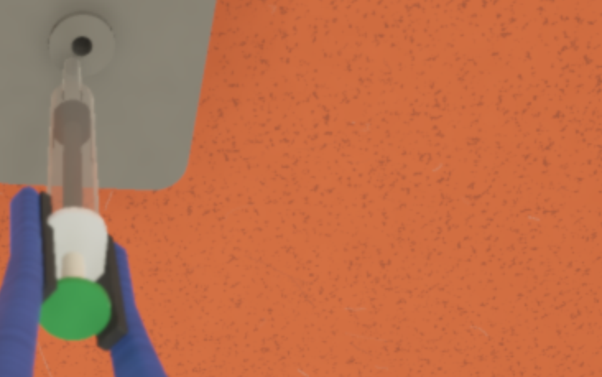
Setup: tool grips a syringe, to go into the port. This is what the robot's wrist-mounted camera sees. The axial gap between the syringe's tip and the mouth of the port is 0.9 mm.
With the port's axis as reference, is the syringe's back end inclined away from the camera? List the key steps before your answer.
If it were straight, the syringe would be seen about 24° from end-on
It's seen about 22° from end-on
Its back end leans 24 - 22 = 2° towards the camera, so its tip points away from the camera
Answer: No

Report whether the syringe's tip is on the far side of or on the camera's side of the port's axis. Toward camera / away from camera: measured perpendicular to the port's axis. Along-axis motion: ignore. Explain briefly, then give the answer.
Tip at [72, 64], port at [81, 46]
Gap along the axis ≈ 0.9 mm
Pushed straight in, it lands at [71, 63]
Its miss has a component of 15.5 px away from the camera
Scale that way ≈ 3.59 px/mm
Offset = 15.5 / 3.59 = 4.3 mm
Answer: Far side

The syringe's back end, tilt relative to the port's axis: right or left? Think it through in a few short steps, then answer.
Tip at [72, 64]
50 mm back along its center line: [72, 153]
If it were straight, that would be at [80, 161]
The difference has a component of 7.5 px left
At about 4.64 px/mm, that's 7.5 / 4.64 = 1.6 mm
Its back end leans asin(1.6 / 50) = 2° that way, so its tip points right
Answer: Left
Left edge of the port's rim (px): [71, 47]
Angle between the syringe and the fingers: 4°
